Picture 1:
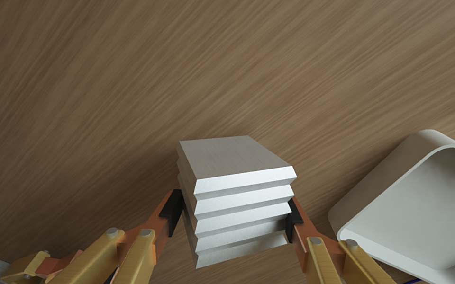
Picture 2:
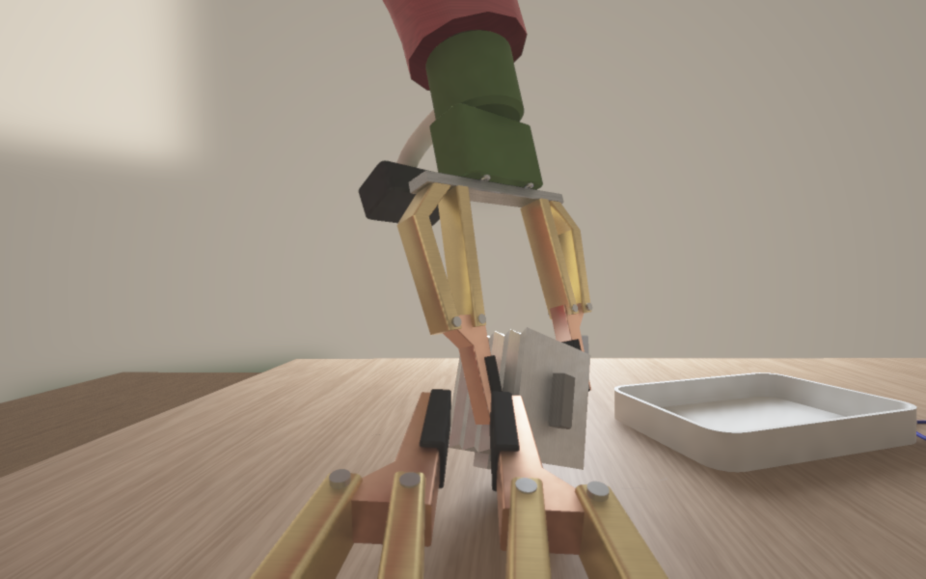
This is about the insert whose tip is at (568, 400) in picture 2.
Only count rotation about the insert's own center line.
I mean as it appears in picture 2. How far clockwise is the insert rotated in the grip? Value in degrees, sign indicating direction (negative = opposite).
22
